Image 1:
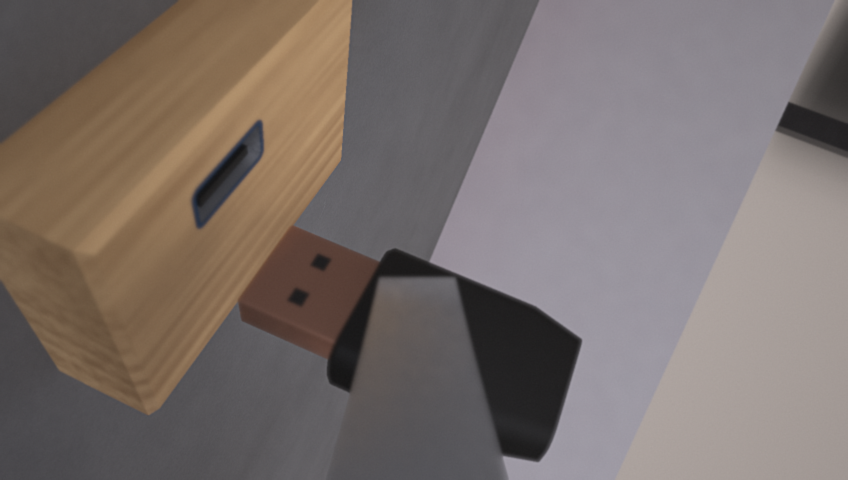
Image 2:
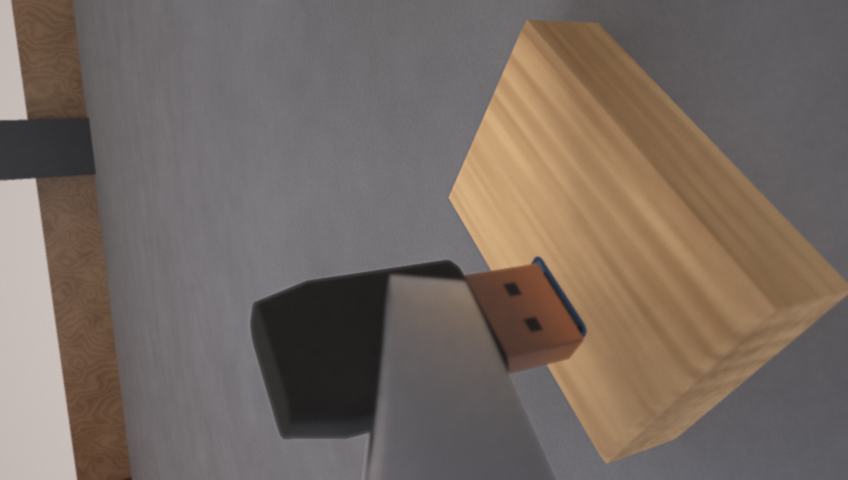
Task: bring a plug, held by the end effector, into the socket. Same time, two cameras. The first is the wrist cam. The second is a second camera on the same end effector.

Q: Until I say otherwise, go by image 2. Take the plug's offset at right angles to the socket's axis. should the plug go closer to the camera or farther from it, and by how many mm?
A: farther from the camera, 9.3 mm

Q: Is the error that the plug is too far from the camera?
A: No

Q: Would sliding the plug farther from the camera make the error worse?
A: No
